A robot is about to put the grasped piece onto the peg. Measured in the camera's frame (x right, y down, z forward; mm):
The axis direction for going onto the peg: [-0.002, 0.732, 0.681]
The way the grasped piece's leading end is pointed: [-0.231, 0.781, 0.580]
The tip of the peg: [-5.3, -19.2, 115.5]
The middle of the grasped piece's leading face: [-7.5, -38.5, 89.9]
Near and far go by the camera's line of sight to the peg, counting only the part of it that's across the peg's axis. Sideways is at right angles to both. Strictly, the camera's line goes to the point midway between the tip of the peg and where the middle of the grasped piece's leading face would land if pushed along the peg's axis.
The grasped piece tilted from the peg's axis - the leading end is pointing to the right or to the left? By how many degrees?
Left, 14°
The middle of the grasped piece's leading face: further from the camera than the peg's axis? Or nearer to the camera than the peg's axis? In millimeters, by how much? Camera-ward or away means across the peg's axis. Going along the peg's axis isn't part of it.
Nearer, 5.4 mm
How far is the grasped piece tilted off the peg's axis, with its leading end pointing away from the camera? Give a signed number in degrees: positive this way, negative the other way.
-5
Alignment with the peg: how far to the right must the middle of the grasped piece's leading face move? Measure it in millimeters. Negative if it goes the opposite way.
2.7
